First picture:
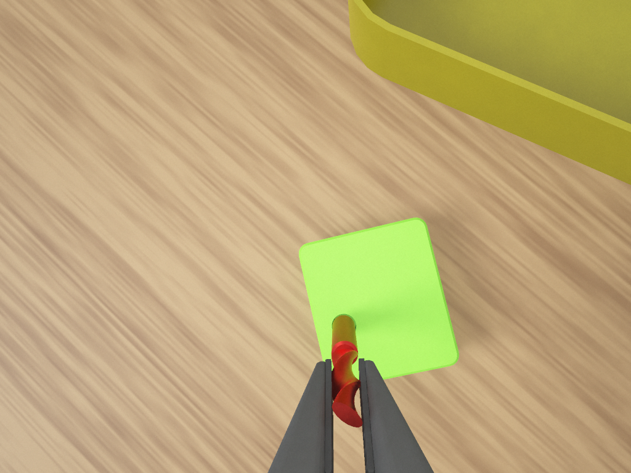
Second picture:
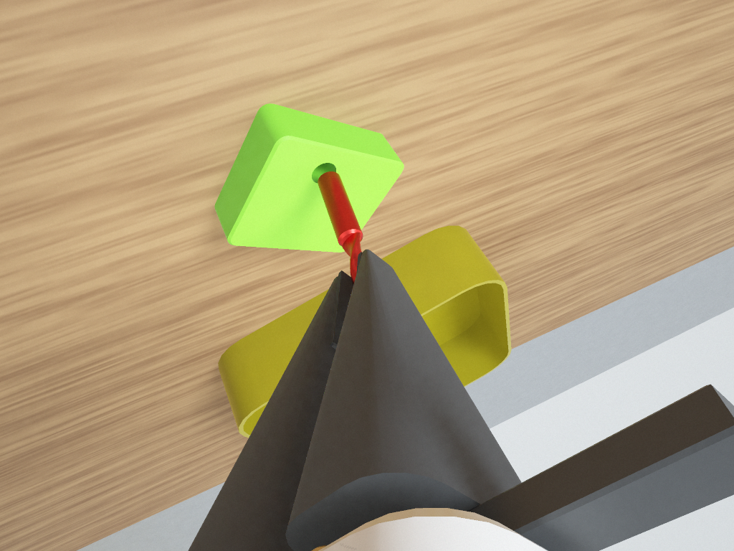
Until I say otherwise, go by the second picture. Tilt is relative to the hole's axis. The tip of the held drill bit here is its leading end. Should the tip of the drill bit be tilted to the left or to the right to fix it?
The tip should be tilted to the left.
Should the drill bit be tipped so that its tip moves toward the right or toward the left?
Its tip should move toward the left.
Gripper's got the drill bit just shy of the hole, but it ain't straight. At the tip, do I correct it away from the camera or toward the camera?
Toward
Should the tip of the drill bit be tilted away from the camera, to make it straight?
No
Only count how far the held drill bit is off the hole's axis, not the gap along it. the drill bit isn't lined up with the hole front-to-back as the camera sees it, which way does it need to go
forward, toward the camera
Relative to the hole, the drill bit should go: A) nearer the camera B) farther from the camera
A
